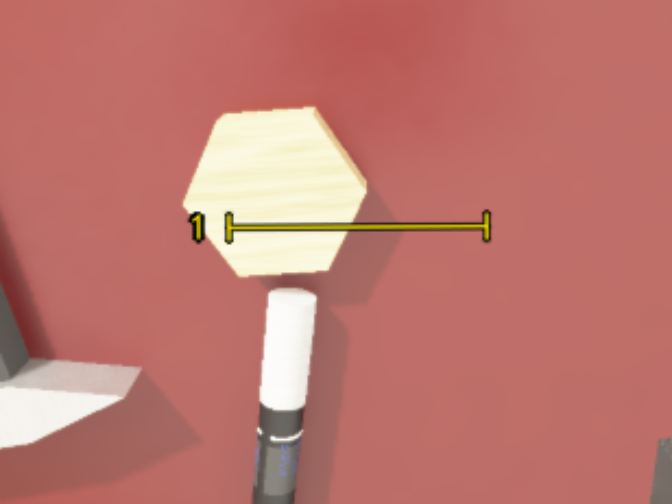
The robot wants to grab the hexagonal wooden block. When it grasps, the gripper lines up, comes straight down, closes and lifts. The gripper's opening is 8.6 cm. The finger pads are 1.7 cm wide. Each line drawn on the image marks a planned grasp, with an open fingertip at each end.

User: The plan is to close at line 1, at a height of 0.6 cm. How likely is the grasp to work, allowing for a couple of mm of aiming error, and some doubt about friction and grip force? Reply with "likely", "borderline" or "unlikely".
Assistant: unlikely
